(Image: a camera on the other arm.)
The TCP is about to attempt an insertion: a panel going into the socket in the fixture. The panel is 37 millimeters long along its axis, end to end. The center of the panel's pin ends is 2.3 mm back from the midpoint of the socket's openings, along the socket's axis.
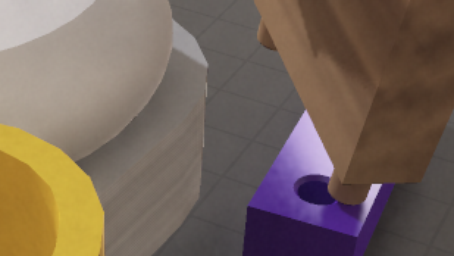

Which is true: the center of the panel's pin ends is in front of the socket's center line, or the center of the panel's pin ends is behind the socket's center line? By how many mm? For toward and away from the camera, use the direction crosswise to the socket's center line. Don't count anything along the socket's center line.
2 mm in front

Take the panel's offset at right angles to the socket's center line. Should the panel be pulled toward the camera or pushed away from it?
pushed

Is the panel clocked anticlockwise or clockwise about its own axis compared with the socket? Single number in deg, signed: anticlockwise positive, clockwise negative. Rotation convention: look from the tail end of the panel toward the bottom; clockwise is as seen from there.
36

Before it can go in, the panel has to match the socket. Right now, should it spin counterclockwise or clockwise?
clockwise

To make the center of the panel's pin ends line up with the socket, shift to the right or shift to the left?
Right

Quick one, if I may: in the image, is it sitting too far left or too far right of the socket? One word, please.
left

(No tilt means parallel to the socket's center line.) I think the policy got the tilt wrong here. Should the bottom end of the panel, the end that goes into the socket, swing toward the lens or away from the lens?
toward

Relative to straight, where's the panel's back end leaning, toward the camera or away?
It's leaning toward the camera.

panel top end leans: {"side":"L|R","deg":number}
{"side":"R","deg":8}

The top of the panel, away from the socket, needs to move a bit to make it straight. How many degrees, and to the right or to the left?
8° to the left

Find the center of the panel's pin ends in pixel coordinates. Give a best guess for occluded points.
(307, 113)

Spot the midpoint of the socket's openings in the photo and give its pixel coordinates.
(353, 124)

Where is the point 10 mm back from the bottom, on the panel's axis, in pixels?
(323, 59)

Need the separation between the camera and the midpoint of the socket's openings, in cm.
16.7 cm

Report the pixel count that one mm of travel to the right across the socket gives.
6.1

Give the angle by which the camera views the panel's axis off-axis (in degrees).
56

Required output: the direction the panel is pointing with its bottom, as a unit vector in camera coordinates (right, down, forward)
[-0.19, 0.63, 0.76]

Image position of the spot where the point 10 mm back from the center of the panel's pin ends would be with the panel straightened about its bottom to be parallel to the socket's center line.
(315, 56)

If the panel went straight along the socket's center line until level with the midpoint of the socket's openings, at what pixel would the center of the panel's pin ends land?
(305, 125)
